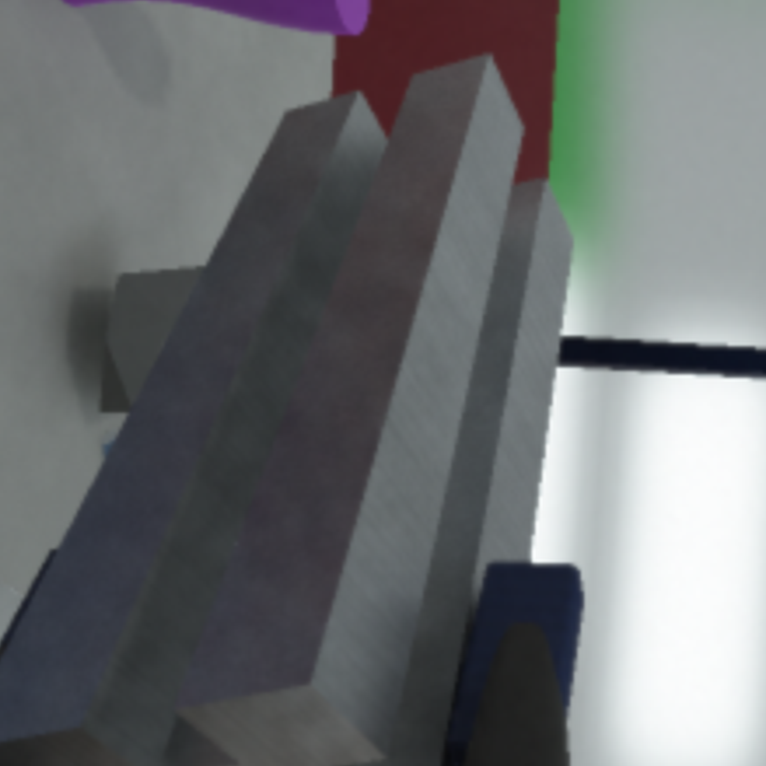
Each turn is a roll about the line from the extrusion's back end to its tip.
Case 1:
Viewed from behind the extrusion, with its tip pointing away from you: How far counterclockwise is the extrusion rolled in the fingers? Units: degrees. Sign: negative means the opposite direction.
16
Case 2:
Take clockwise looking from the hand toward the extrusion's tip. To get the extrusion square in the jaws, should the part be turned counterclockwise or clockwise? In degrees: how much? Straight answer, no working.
clockwise, 16°
